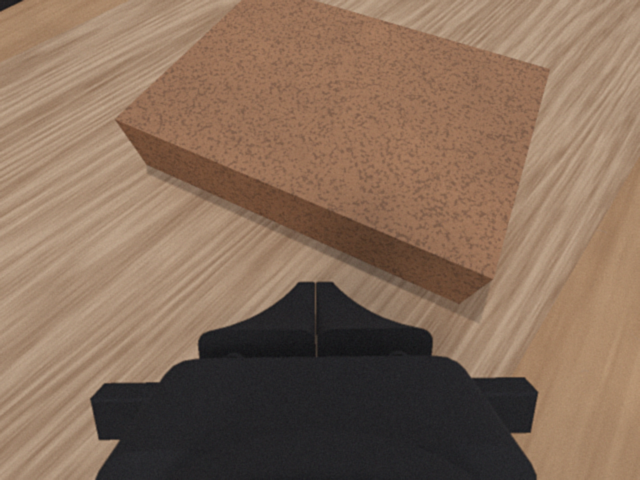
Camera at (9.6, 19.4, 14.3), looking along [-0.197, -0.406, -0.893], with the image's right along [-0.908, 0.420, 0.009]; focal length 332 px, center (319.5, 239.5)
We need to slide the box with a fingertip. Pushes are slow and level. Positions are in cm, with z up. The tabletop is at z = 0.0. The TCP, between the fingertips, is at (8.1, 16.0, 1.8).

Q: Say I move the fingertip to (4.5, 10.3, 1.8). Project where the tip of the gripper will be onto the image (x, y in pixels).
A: (334, 165)

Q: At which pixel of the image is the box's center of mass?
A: (342, 118)

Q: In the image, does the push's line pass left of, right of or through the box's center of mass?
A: Through it

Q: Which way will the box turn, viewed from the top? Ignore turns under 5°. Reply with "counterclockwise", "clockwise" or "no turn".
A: no turn
